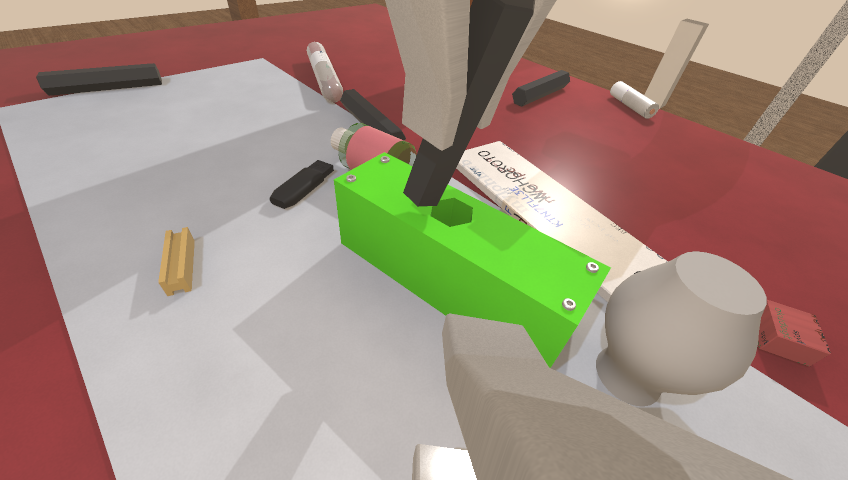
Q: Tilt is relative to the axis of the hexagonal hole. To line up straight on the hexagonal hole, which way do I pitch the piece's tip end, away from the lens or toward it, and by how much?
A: Toward the lens, 11°

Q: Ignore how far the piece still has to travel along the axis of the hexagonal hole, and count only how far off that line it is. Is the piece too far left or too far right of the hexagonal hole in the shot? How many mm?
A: Left, 13.2 mm

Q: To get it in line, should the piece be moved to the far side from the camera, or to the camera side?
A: To the camera side, 1.1 mm.

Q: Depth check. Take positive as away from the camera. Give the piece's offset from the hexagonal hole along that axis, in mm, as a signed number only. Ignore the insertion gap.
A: +1.1

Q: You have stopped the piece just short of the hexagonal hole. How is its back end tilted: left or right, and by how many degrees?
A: Right, 13°

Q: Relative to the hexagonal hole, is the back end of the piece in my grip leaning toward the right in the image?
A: Yes

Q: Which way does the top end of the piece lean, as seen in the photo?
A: Right
